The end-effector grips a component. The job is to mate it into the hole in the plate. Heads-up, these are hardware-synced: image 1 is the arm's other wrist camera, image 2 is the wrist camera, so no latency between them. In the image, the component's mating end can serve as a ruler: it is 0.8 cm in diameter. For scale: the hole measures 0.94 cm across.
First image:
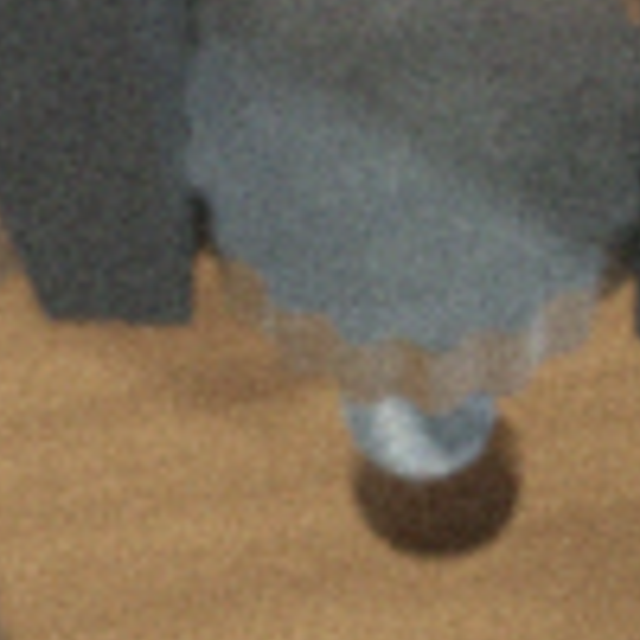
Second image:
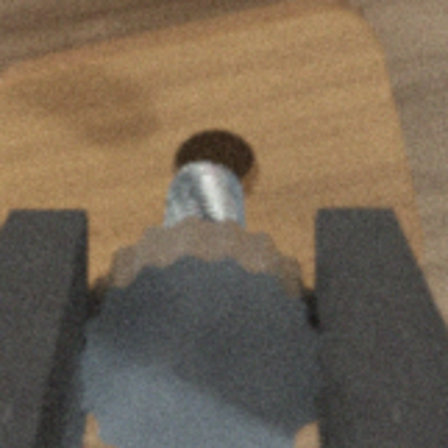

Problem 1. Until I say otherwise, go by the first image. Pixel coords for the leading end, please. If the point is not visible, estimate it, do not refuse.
(418, 401)

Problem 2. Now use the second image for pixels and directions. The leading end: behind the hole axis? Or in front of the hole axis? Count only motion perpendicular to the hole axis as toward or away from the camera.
in front

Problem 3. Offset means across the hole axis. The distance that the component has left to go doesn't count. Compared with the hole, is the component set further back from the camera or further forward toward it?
Further forward

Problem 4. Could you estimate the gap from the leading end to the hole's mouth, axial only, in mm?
9.0 mm

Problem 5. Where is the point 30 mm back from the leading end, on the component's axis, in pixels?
(201, 348)

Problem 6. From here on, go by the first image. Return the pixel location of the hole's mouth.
(436, 472)

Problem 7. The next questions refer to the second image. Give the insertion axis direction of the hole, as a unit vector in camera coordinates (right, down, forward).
[-0.01, -0.18, 0.98]

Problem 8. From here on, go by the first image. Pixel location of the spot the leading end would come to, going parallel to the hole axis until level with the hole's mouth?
(416, 458)

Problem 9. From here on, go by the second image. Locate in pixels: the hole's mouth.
(214, 170)

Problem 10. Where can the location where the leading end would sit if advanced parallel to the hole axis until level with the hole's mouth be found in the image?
(204, 164)

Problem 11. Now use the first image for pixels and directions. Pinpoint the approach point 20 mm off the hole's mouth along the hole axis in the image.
(444, 337)

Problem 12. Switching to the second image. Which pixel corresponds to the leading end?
(205, 197)

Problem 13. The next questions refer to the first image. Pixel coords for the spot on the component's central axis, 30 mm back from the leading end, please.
(419, 147)

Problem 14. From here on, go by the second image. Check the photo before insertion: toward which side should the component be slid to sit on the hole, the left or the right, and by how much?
The right, 1.1 mm

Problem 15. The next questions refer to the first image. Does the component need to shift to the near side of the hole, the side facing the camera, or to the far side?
near

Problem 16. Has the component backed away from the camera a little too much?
Yes
